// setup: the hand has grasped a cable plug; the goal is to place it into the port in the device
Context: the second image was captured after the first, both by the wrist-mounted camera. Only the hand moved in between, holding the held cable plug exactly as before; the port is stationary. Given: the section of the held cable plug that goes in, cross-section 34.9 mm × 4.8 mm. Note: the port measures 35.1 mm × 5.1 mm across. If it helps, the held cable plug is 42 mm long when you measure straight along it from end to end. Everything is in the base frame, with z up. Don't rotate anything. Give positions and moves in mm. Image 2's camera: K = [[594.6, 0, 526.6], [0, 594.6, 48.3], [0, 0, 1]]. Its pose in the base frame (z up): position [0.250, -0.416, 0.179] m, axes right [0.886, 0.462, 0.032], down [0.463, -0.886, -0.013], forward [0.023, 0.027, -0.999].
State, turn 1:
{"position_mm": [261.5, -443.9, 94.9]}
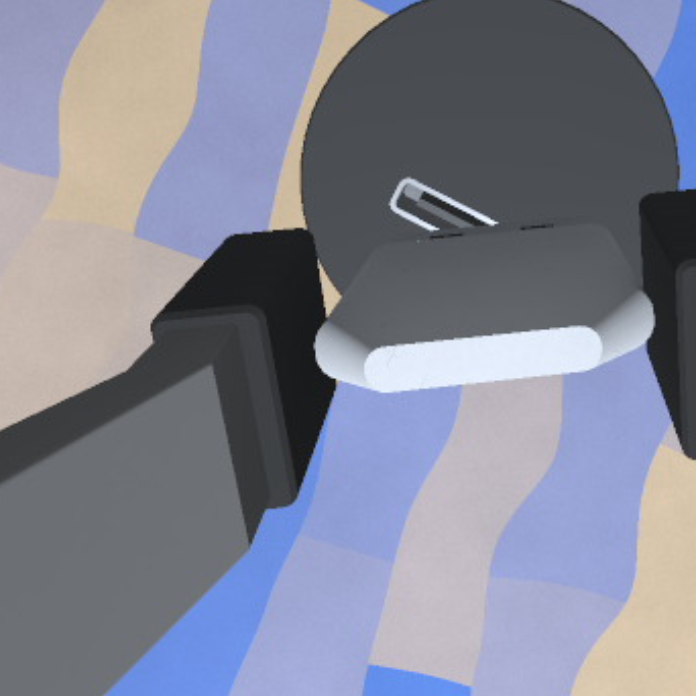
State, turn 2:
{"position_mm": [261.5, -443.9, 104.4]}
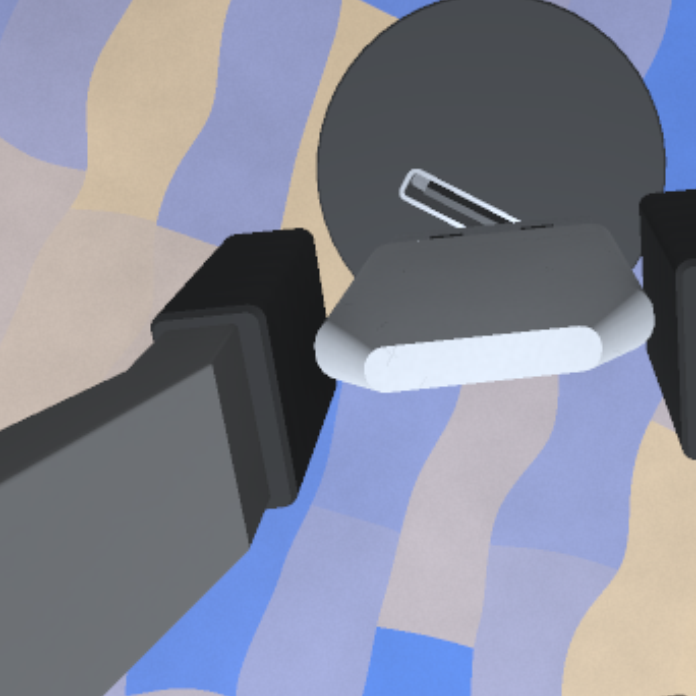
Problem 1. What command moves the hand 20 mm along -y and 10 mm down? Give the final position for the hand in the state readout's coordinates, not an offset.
[261.5, -463.9, 94.4]
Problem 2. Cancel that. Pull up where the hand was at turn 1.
[261.5, -443.9, 94.9]
